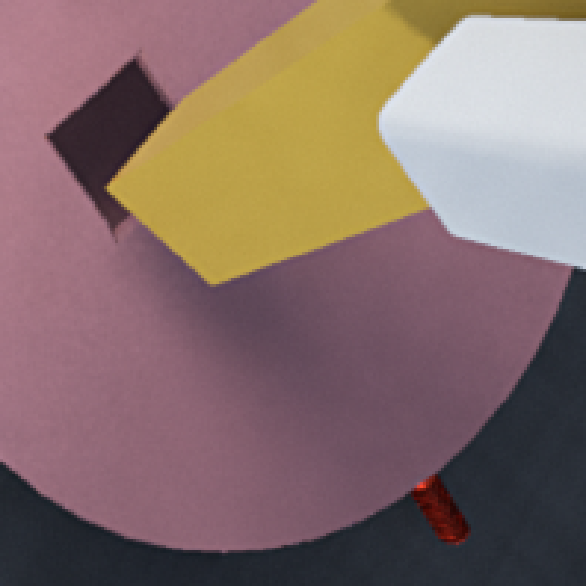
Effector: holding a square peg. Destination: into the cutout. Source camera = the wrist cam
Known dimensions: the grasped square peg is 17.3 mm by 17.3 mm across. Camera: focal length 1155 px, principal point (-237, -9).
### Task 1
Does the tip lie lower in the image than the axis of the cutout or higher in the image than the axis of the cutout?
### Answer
lower
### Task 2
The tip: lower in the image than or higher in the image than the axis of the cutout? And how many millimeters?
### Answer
lower, 3.5 mm
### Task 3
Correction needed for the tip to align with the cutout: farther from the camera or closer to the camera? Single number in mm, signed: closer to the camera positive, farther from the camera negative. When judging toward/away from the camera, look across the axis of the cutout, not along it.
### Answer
2.0
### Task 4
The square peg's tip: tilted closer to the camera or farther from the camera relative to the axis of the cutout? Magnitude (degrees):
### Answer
farther, 16°
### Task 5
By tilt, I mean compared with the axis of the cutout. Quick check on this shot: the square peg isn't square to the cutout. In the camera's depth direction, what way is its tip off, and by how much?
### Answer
Away from the camera, 16°
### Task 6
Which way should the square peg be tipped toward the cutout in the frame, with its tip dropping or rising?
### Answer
rising
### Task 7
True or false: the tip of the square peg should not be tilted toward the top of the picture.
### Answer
False
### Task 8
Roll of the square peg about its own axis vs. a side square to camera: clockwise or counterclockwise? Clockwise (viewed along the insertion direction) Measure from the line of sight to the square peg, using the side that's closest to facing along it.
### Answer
counterclockwise
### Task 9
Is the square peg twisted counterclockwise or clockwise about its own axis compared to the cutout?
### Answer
counterclockwise
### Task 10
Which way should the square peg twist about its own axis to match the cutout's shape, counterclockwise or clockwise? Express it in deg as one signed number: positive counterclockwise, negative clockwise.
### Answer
-4
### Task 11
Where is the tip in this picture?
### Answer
(196, 189)
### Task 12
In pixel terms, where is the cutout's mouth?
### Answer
(130, 145)
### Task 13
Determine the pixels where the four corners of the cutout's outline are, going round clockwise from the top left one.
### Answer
(49, 136), (141, 54), (208, 154), (119, 237)
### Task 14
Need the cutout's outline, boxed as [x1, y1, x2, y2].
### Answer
[49, 54, 208, 237]
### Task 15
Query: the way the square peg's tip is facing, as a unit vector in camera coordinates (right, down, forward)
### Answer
[-0.08, 0.39, 0.92]
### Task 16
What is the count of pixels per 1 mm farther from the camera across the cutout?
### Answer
6.2
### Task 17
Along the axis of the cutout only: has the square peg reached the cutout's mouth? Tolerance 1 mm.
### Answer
no
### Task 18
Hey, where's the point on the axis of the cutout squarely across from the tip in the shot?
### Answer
(190, 159)
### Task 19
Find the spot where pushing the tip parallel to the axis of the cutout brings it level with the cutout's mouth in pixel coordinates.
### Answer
(136, 173)
